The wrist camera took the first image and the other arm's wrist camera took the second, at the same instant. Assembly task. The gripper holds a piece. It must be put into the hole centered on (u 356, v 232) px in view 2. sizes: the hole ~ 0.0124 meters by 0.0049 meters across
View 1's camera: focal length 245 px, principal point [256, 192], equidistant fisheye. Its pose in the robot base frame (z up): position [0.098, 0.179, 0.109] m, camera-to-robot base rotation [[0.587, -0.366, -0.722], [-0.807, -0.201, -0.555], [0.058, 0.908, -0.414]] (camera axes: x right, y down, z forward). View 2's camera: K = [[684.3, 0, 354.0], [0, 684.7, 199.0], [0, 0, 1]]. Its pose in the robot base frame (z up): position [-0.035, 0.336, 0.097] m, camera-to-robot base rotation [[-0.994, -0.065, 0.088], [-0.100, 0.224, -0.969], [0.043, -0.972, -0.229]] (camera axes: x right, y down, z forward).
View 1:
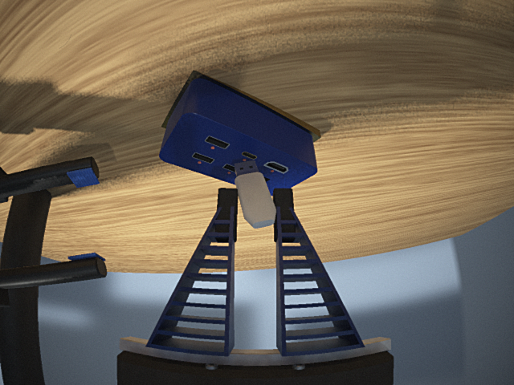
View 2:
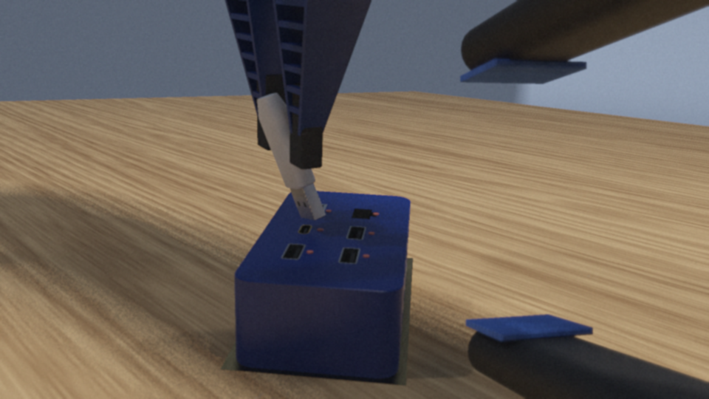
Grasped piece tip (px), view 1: [244, 164]
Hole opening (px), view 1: [233, 168]
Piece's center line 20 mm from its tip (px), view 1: [252, 188]
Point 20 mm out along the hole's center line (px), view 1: [231, 197]
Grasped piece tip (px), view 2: [313, 216]
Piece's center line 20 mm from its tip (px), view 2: [292, 162]
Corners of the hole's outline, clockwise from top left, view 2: [351, 226], [365, 227], [361, 239], [347, 238]
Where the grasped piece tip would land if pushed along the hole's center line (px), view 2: [313, 231]
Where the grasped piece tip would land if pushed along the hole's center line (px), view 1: [244, 157]
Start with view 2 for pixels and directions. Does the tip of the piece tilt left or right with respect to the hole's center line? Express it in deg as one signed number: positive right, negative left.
22
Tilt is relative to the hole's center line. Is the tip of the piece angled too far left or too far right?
Too far right
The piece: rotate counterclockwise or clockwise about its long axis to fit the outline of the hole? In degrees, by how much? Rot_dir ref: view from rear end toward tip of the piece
36° clockwise
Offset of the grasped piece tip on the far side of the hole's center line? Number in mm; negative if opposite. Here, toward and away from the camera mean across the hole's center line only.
1
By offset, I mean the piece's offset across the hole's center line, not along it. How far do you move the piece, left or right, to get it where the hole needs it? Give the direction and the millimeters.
15 mm right
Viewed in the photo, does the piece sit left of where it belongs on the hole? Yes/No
Yes
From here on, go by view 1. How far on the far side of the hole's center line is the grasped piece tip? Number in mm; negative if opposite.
-13
